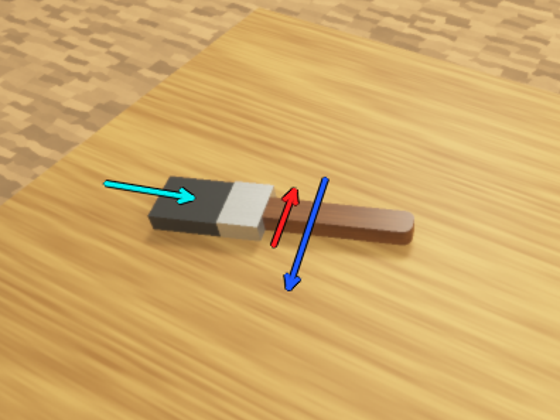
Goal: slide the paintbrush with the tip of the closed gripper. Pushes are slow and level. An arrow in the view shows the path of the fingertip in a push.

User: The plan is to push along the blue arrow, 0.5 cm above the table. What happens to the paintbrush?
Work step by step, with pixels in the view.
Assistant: The push goes from (325, 179) to (288, 287).
In the view, it goes mostly down.
The center of mass is at (265, 213).
The push's line passes right of the center of mass.
Pushing down, right of the center of mass, turns it clockwise.
Answer: It slides, and turns clockwise by about 45° (seen from above).
